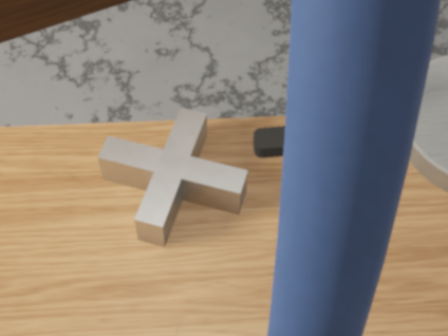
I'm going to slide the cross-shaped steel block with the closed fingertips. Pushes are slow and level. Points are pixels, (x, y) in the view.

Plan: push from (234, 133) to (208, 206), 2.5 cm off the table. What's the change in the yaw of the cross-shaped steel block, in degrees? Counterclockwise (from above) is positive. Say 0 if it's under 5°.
-32
